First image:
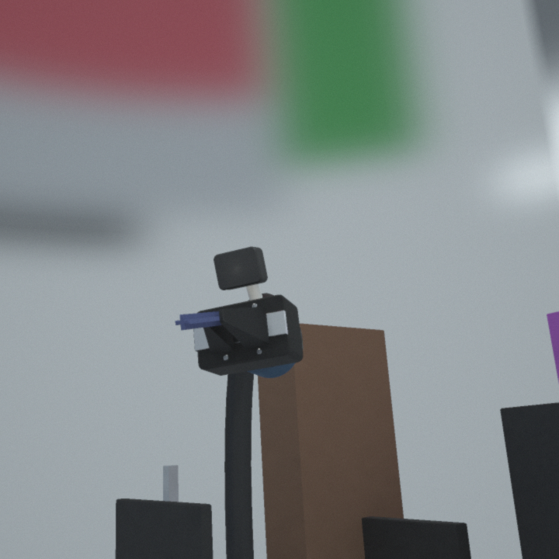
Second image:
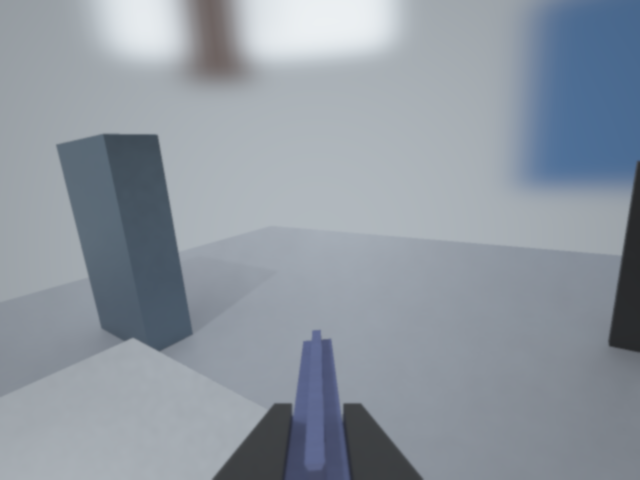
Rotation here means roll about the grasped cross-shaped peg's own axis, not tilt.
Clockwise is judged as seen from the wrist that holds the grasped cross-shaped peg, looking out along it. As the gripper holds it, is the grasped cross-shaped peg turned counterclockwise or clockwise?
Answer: Counterclockwise
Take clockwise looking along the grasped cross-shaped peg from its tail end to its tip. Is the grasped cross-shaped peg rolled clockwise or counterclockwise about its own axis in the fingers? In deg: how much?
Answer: Counterclockwise, 5.2 degrees
